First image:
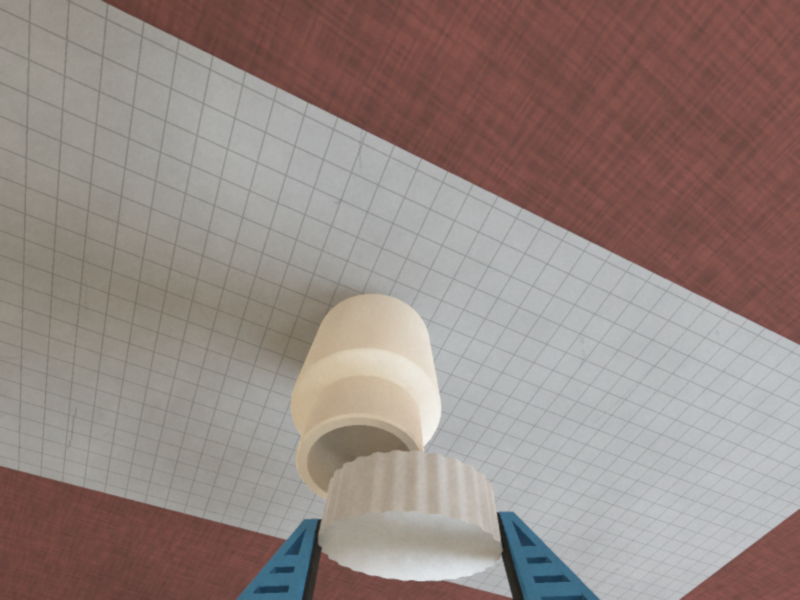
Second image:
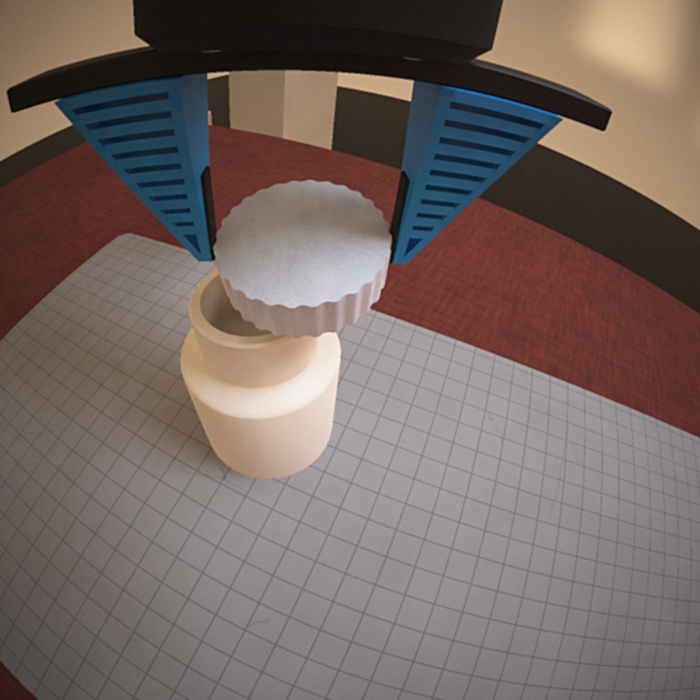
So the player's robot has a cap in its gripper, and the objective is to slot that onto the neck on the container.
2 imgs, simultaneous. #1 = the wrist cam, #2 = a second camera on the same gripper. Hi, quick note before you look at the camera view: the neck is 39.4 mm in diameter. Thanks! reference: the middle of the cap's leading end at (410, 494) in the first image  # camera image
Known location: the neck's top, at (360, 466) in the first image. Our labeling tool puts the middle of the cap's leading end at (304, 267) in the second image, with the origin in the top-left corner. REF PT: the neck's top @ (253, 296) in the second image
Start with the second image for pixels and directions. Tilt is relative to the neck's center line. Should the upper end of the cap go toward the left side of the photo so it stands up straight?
No

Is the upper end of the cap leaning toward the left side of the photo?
Yes

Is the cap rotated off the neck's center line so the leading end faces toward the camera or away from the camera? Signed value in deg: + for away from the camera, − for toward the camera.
+12

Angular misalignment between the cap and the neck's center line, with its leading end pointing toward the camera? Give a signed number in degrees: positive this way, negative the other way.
-12
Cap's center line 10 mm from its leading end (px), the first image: (409, 536)
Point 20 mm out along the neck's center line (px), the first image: (353, 533)
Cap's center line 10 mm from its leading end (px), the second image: (302, 242)
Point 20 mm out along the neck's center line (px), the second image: (248, 238)
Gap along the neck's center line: 10 mm
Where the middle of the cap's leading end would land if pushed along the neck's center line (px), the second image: (303, 295)
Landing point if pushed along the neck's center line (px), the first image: (408, 463)
